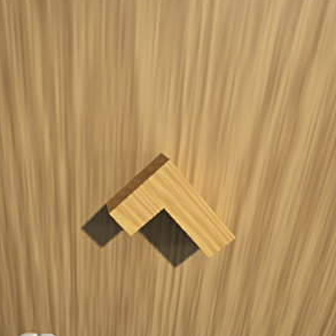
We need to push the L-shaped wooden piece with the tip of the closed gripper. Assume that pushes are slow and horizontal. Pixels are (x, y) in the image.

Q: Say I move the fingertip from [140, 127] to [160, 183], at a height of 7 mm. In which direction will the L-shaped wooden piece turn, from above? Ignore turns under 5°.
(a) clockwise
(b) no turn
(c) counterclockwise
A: b
